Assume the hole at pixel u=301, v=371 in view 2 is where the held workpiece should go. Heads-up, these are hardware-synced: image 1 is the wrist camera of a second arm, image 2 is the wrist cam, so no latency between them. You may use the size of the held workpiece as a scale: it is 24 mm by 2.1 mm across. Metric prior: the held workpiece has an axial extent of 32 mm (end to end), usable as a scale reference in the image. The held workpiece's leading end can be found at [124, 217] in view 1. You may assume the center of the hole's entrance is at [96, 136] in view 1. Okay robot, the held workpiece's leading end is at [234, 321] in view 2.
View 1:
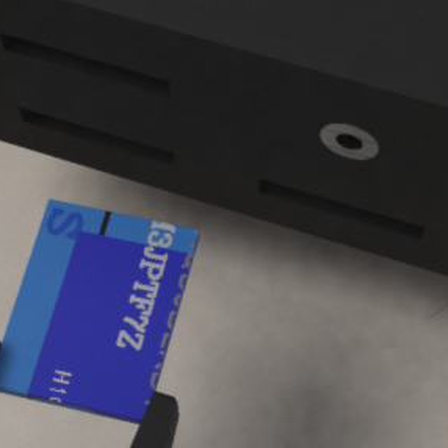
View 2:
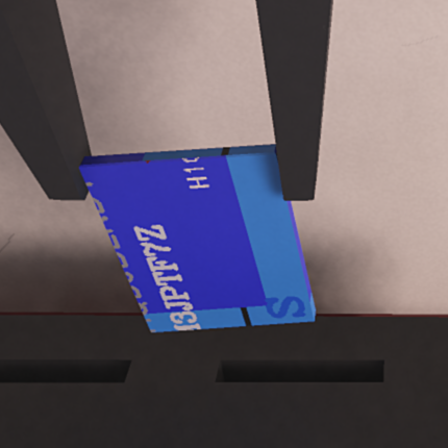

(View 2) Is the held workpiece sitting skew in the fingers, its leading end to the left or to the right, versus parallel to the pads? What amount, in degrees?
5.4° right
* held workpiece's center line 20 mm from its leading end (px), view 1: [88, 332]
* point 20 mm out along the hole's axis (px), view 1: [49, 244]
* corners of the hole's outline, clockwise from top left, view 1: [18, 106], [174, 153], [175, 166], [22, 121]
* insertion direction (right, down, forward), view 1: [0.35, -0.88, 0.32]
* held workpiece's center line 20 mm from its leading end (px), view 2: [202, 224]
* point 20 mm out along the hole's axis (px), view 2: [292, 285]
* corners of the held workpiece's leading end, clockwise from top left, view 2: [155, 321], [315, 310], [314, 322], [151, 333]
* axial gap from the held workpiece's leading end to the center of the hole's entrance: 11.8 mm
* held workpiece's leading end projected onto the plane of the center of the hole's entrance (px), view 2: [243, 370]
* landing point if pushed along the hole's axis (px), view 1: [150, 153]
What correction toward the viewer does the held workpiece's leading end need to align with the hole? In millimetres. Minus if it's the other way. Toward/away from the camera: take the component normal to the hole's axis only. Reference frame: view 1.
-2.3
